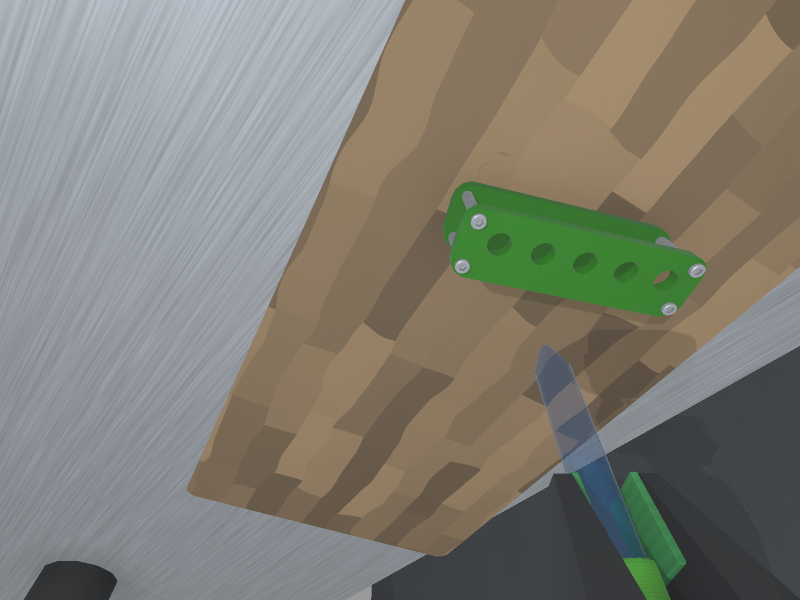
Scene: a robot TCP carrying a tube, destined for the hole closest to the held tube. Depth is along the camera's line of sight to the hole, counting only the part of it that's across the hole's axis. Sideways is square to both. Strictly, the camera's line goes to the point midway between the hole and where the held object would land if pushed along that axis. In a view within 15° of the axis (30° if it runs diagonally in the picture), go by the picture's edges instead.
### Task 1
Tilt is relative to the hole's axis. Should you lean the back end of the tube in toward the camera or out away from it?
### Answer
toward
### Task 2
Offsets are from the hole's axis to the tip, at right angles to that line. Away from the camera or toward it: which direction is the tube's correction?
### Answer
Toward the camera.
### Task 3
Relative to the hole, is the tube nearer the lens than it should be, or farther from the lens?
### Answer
Farther
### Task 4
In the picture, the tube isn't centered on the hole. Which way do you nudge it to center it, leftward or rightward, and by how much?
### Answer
Rightward, 2 mm
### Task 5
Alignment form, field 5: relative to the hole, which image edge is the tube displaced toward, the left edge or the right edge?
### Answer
Left edge
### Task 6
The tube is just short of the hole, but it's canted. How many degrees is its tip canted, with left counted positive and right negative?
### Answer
-5°
